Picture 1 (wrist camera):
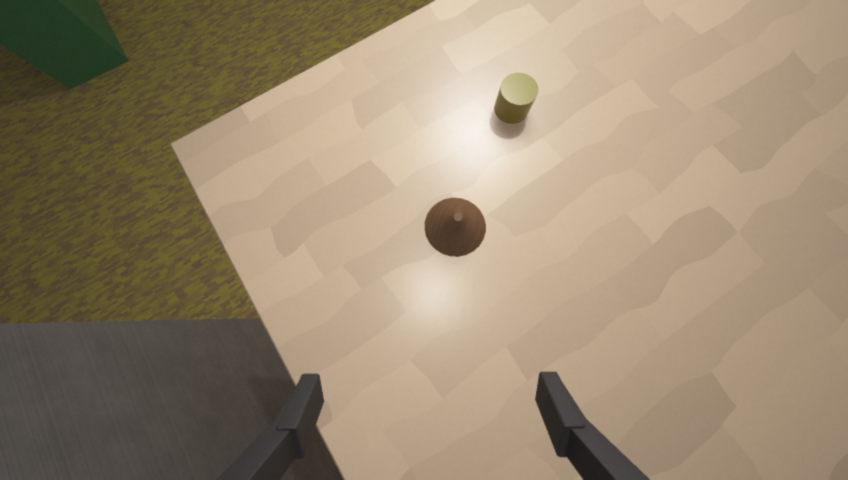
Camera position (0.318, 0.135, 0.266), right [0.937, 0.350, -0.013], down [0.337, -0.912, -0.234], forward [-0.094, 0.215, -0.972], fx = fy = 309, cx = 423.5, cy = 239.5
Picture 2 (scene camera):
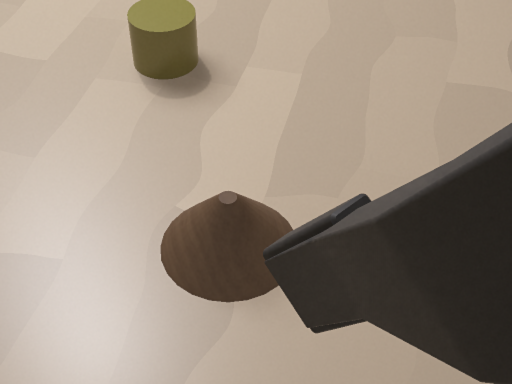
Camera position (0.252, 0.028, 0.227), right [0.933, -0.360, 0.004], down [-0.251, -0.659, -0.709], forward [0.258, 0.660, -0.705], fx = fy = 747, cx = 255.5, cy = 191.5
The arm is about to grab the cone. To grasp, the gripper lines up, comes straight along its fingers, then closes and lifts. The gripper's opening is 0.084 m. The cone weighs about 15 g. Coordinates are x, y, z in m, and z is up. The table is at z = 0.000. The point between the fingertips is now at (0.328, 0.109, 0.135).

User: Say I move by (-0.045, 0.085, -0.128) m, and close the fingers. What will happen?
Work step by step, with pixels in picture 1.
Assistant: Open fingertips: (365, 234) and (462, 233)
Their height above the table: 0.007 m
Way in: a finger hits the cone at (464, 230).
Answer: A finger hits the cone on the way in.

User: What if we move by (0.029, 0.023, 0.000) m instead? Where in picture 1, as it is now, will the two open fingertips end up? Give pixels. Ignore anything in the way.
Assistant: (412, 357) and (623, 355)

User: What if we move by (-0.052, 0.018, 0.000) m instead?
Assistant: (228, 297) and (427, 294)
